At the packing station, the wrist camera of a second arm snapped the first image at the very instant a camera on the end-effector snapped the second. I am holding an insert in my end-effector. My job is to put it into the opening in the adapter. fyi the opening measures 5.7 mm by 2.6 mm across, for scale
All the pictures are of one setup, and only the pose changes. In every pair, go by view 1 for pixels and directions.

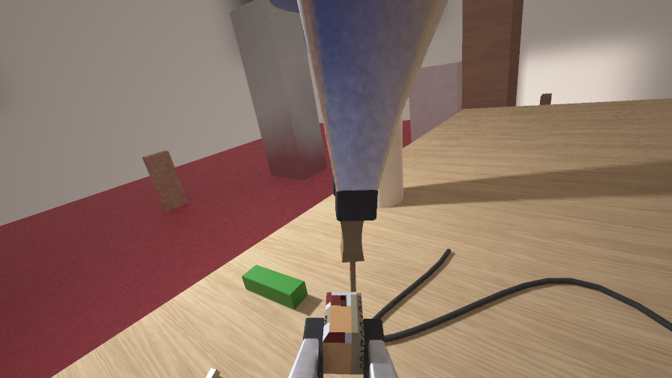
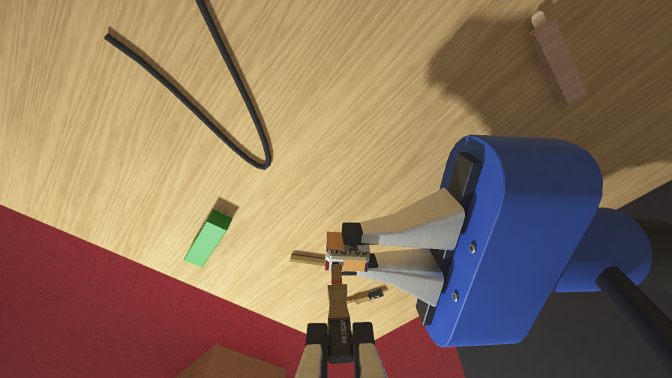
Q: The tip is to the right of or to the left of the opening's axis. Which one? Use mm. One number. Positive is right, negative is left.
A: +3.5
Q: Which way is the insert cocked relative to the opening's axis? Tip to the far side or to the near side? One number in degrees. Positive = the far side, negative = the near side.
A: +2
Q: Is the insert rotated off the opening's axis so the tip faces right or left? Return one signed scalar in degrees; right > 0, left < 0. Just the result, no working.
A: +2
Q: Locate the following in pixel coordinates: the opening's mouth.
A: [343, 300]
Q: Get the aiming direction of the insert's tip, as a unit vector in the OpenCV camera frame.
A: [0.05, 0.91, 0.42]

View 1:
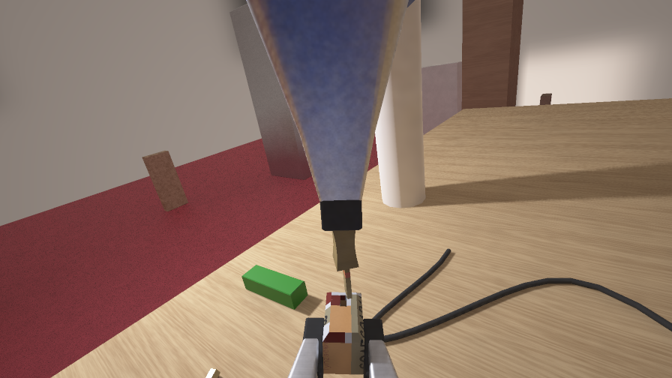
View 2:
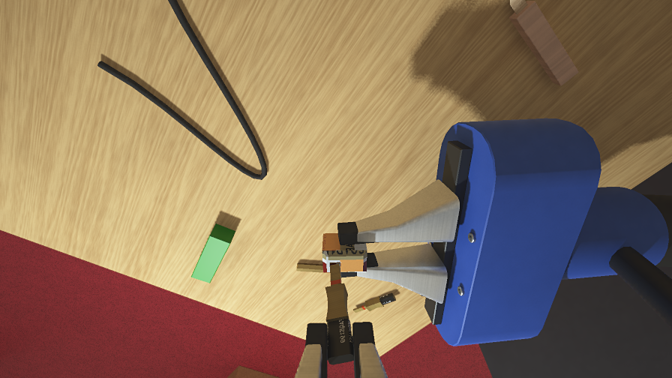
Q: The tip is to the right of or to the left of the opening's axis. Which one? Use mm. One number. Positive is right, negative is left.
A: +1.8
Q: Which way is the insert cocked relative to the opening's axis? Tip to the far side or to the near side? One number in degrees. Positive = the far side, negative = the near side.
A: +2
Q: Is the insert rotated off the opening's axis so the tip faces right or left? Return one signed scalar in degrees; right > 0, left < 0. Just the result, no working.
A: +5
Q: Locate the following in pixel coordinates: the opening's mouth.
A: [343, 300]
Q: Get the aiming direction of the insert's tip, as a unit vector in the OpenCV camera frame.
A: [0.09, 0.90, 0.42]

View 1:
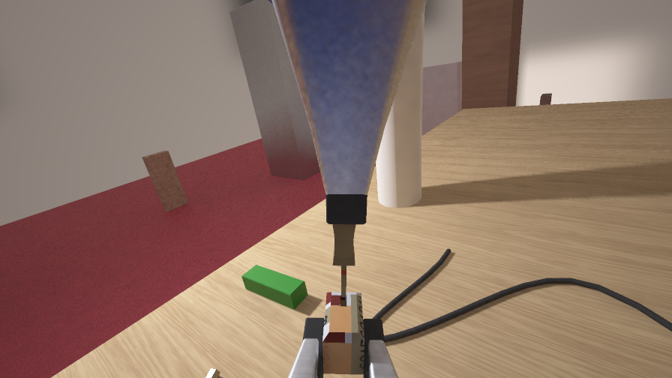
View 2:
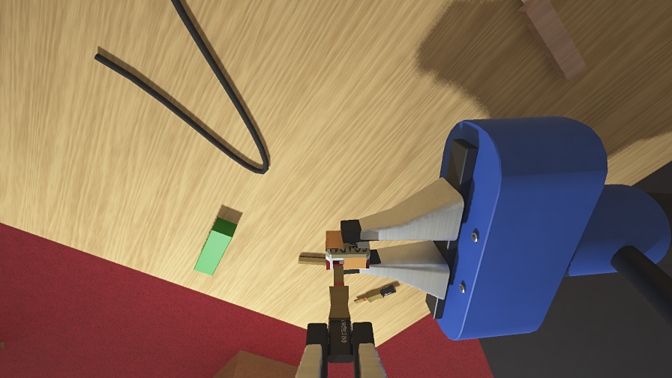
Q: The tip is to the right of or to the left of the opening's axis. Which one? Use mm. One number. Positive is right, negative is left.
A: 0.0
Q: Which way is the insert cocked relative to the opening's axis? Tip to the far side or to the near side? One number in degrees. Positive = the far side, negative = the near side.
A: 0
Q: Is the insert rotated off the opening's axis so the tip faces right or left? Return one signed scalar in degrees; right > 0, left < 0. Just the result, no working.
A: 0
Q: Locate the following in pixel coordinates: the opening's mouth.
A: [343, 300]
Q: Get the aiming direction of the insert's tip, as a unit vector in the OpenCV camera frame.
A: [0.00, 0.92, 0.39]

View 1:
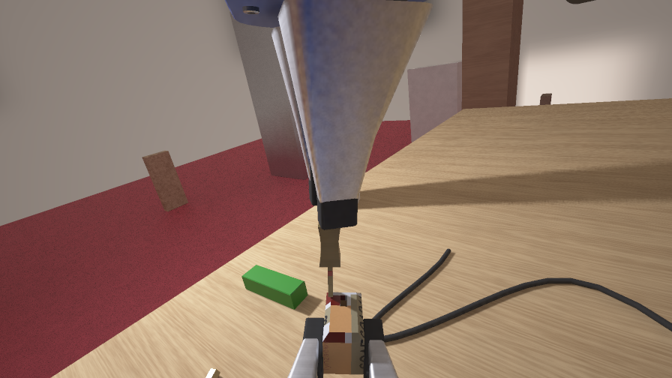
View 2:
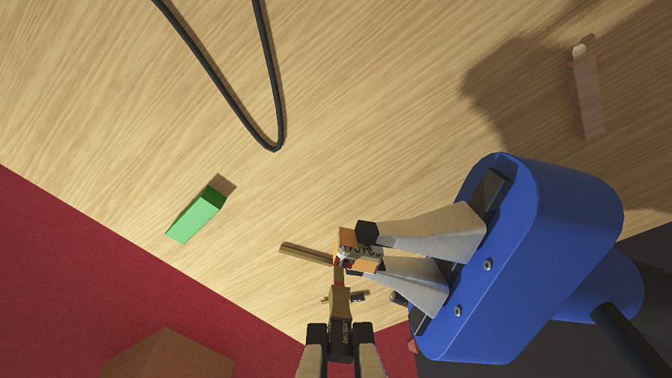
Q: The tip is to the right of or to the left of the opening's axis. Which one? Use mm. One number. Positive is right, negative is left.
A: -5.1
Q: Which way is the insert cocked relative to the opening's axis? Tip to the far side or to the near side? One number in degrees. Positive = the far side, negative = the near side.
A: 0
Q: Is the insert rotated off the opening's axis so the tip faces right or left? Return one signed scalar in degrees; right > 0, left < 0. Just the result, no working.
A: 0
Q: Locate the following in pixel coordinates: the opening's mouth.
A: [343, 300]
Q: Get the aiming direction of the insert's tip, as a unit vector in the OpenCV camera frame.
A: [0.00, 0.92, 0.39]

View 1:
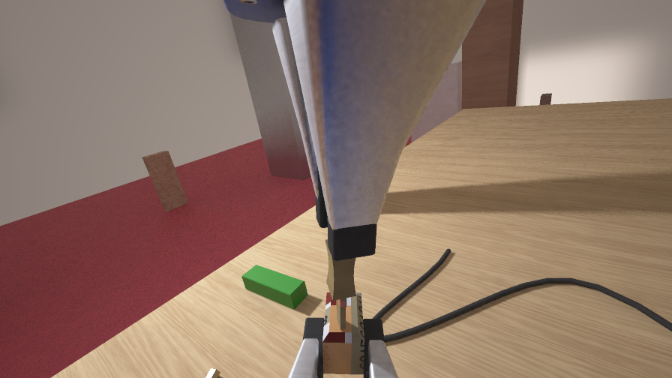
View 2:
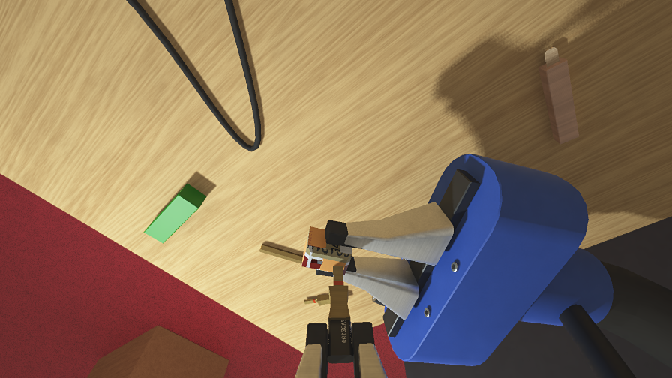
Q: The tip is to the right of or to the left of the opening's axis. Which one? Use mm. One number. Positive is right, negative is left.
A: -0.9
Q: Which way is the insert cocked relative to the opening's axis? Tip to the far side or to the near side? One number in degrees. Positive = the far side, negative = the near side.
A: 0
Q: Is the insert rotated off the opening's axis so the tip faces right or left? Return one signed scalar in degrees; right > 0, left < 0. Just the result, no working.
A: 0
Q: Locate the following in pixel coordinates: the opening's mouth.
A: [343, 300]
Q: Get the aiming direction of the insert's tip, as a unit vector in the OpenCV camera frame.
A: [0.01, 0.92, 0.39]
